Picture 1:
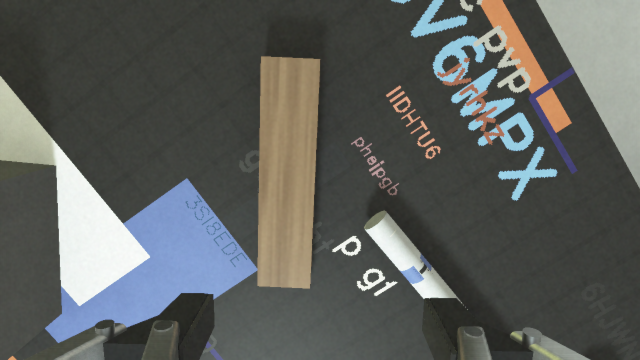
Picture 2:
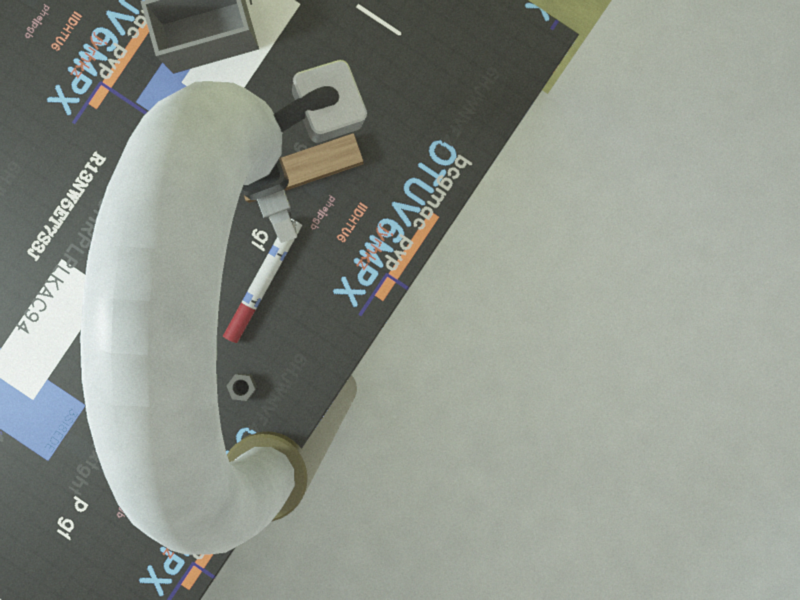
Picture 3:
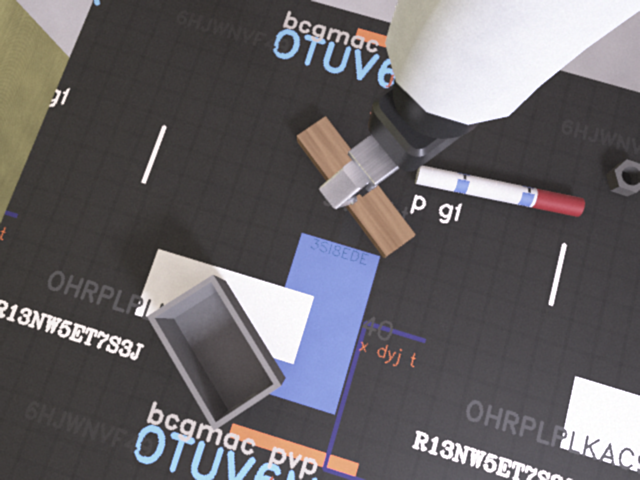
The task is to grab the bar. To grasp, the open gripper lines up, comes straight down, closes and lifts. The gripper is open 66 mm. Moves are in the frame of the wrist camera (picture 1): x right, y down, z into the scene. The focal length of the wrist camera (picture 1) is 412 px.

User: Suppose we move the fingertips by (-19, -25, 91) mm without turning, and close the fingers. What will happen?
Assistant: The fingers miss it, and close on air.

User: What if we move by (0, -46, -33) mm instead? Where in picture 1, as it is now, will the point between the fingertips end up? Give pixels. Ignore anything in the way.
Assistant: (318, 160)

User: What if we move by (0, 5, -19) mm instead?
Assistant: (318, 354)

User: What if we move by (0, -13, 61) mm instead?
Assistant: (319, 241)

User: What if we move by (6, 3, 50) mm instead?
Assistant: (332, 281)

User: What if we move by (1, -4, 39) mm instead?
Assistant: (322, 272)
